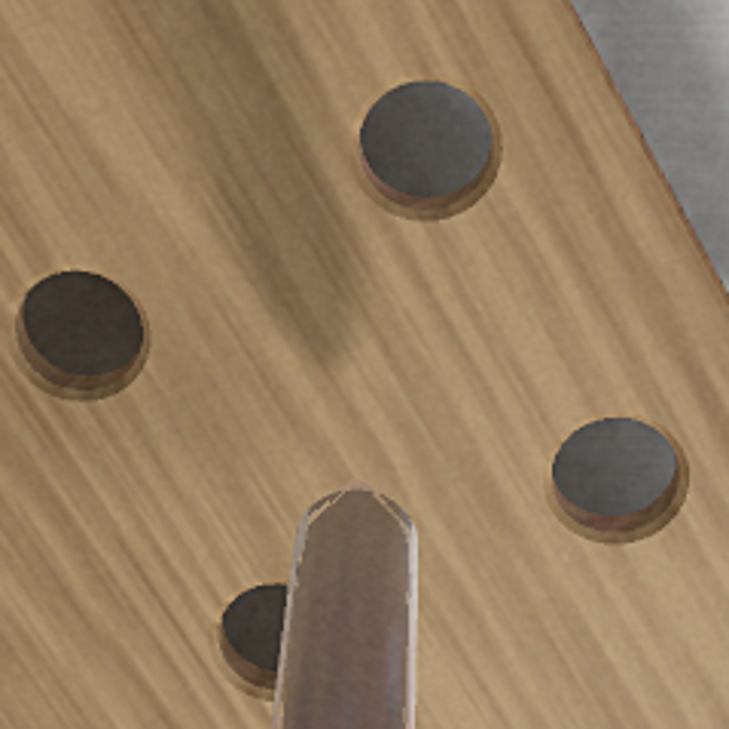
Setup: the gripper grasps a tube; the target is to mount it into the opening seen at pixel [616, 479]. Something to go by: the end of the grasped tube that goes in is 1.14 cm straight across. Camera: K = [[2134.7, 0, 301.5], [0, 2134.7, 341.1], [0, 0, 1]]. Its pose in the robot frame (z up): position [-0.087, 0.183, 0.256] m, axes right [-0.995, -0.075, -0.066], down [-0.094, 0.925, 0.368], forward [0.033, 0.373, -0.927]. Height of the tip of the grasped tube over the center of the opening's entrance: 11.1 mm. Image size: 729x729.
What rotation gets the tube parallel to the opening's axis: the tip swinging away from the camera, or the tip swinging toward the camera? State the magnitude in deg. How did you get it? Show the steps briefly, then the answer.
Tip at [359, 492]
30 mm back along its center line: [347, 661]
If it were straight, that would be at [345, 649]
The difference has a component of 11.8 px away from the camera
At about 10.57 px/mm, that's 11.8 / 10.57 = 1.1 mm
Its rear end leans asin(1.1 / 30) = 2° that way, so its tip points toward the camera
Answer: 2° away
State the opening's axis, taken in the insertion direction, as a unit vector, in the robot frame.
[0.00, 0.00, -1.00]
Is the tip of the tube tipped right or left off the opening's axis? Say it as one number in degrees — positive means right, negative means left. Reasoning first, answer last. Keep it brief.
Tip at [359, 492]
30 mm back along its center line: [347, 661]
If it were straight, that would be at [345, 649]
The difference has a component of 1.8 px right
At about 12.03 px/mm, that's 1.8 / 12.03 = 0.1 mm
Its rear end leans asin(0.1 / 30) = 0° that way
Answer: 0
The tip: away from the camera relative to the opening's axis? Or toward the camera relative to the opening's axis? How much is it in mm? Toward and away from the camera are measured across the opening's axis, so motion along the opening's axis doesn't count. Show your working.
Tip at [359, 492], opening at [616, 479]
Gap along the axis ≈ 11.1 mm
Pushed straight in, it lands at [364, 444]
Its miss has a component of 42.7 px toward the camera
Scale that way ≈ 9.03 px/mm
Offset = 42.7 / 9.03 = 4.7 mm
Answer: 4.7 mm toward
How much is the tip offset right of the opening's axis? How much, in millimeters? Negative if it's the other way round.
-25.1
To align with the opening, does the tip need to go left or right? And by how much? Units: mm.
25.1 mm right
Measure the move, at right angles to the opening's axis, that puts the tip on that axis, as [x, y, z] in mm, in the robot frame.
[-25.5, 1.1, 0.0]
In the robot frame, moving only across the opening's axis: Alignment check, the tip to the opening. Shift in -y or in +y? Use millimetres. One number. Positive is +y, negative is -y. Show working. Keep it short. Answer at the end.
Move right ≈ 25.1 mm, along [-0.99, -0.14, 0.00]
Move away from the camera ≈ 4.7 mm, along [-0.14, 0.99, 0.00]
y: 25.1 × -0.14 + 4.7 × 0.99 = 1.1 mm
Answer: 1.1
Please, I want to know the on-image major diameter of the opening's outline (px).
129
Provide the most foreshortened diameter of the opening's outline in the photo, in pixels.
115
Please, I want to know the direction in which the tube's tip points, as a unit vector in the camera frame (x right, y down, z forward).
[0.06, -0.40, 0.91]
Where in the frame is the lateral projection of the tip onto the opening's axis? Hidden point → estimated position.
[624, 528]
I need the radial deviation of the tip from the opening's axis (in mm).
25.5
